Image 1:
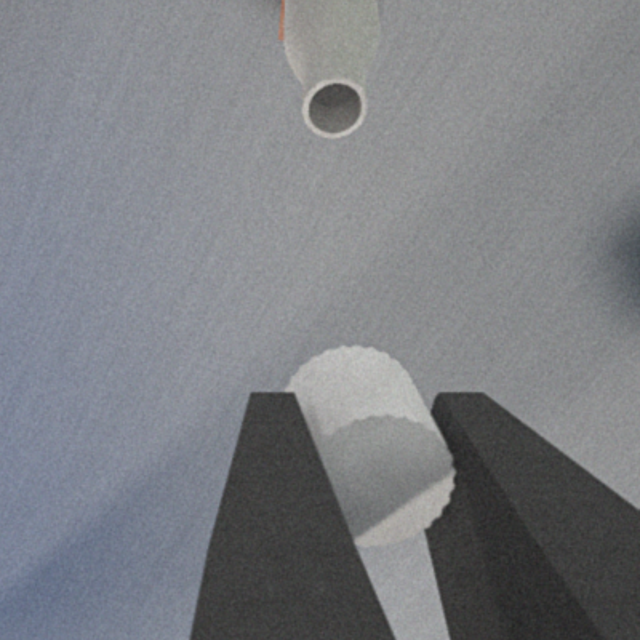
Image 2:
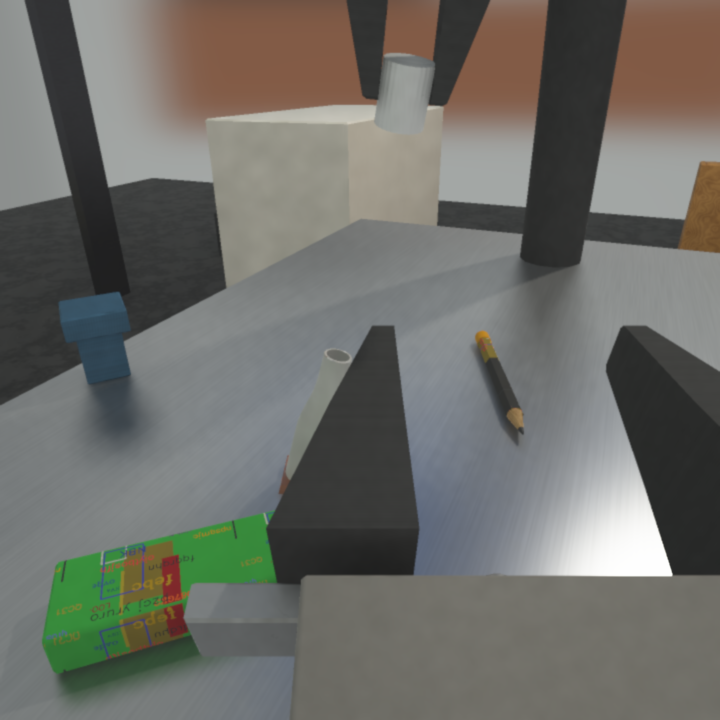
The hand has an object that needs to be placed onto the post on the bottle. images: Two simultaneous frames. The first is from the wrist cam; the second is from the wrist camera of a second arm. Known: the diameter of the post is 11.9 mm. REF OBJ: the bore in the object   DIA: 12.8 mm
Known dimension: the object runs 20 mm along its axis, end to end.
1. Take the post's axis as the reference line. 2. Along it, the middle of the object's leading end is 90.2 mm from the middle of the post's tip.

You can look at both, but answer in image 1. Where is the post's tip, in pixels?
[335, 108]
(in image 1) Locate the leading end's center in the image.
[347, 406]
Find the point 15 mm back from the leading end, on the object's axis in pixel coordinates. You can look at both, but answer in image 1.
[368, 461]
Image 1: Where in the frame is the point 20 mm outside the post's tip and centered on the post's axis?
[337, 155]
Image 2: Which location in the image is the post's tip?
[338, 355]
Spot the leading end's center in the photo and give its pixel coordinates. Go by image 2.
[398, 125]
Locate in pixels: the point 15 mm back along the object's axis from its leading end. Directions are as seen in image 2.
[406, 78]
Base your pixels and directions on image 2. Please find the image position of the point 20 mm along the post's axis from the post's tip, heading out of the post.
[349, 311]
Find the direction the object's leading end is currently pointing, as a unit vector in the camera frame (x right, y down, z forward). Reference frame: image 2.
[-0.13, 0.75, 0.64]
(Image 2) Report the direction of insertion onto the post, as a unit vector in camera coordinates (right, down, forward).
[-0.25, 0.86, 0.45]
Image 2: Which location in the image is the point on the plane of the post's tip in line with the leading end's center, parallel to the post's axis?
[338, 354]
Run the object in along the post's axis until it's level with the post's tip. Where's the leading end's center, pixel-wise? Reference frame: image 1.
[334, 114]
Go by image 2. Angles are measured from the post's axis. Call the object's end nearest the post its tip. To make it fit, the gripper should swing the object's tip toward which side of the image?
Left
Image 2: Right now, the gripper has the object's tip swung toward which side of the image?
Right
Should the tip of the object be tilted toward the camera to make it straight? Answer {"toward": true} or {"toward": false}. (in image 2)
{"toward": true}
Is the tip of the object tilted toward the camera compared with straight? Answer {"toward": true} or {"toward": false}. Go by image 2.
{"toward": false}
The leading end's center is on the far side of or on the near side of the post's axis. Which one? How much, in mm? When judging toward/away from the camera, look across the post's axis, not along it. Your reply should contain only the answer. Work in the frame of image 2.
1.1 mm to the far side
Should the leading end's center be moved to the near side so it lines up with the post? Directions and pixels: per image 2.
Yes
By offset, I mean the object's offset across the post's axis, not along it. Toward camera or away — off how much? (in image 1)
1.1 mm away from the camera.
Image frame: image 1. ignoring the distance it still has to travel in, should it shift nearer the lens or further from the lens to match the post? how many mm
nearer the lens, 1.1 mm
